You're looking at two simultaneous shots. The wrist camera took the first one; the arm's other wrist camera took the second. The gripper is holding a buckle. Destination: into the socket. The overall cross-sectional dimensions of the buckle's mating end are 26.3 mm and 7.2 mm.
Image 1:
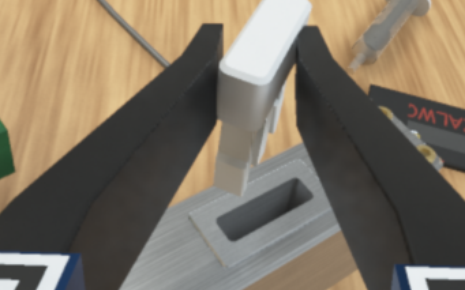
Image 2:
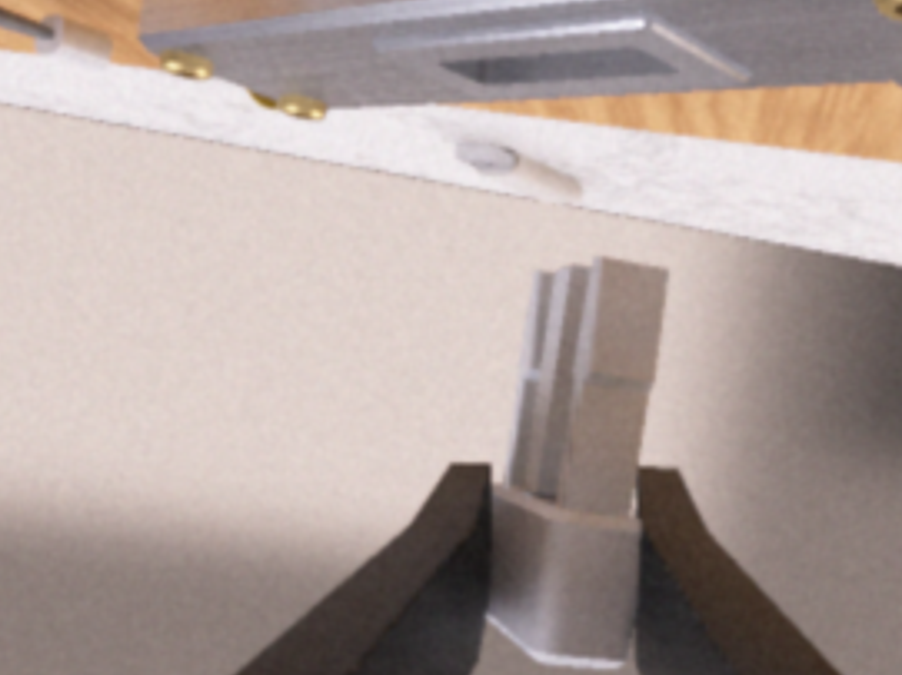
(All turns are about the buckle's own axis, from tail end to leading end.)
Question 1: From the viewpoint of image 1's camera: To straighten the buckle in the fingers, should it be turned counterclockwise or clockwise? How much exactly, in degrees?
Counterclockwise, 19 degrees
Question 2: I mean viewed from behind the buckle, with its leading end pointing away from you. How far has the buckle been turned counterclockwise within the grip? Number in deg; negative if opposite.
-19
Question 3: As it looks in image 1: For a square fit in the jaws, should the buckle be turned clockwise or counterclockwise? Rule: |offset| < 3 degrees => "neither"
Counterclockwise
